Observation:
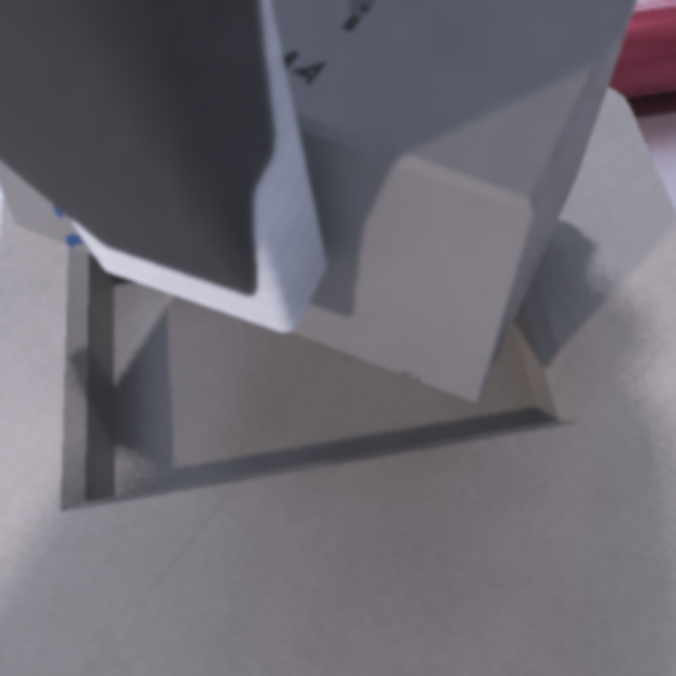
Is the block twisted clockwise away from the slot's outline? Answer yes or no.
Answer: Yes
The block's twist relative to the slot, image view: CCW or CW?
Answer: CW
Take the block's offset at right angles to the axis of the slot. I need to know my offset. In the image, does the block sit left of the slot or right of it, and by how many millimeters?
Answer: Right of it, 5.0 mm
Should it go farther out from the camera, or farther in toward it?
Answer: Farther in toward the camera, 5.4 mm.
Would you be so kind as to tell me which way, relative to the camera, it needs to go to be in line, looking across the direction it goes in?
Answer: Toward the camera
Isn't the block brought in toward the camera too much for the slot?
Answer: No
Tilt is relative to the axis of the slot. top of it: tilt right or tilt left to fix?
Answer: left
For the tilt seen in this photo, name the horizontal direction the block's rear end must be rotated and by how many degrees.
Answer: Left, 9°
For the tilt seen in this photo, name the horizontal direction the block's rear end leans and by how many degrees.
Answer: Right, 9°
